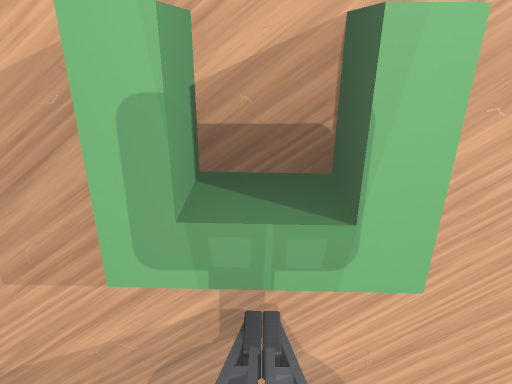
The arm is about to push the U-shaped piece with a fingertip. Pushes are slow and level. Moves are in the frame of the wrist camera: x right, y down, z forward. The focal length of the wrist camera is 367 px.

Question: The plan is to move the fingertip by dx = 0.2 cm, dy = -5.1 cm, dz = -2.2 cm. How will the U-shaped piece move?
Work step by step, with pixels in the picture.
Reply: The push goes from (262, 323) to (269, 159).
In the picture, it goes mostly up.
The center of mass is at (266, 166). Projected to the push's height, it's at (265, 156).
The push's line passes through the center of mass.
Pushing up, through the center of mass, slides it with almost no turn.
Answer: It slides along with almost no turn.

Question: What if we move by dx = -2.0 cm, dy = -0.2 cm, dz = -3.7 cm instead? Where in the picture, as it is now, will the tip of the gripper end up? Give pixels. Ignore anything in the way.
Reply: (173, 372)
